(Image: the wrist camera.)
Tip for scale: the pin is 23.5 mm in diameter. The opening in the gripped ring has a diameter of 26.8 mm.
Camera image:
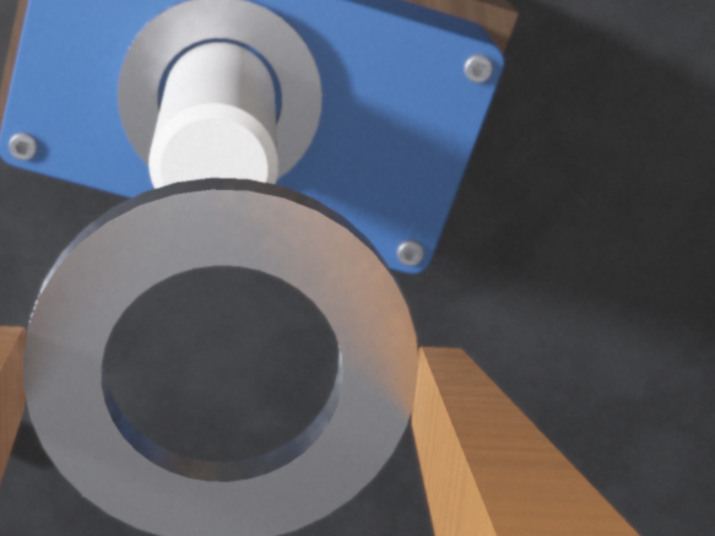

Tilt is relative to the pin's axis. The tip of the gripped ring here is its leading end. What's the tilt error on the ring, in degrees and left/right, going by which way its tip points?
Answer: 1.8° left

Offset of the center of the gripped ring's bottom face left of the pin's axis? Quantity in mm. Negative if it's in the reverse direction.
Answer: -3.1

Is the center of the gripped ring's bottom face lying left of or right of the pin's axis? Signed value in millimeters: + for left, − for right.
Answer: -3.1

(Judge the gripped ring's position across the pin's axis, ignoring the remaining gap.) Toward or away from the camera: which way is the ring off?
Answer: Toward the camera

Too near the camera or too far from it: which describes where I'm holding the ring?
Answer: Too near the camera.
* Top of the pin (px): [213, 169]
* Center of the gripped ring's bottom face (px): [222, 359]
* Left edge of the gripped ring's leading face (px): [28, 349]
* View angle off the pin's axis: 19.0°
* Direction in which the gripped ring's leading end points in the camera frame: [-0.07, -0.40, 0.92]
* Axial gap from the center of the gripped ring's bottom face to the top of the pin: 90.4 mm
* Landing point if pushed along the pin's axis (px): [233, 126]
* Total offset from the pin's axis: 8.9 mm
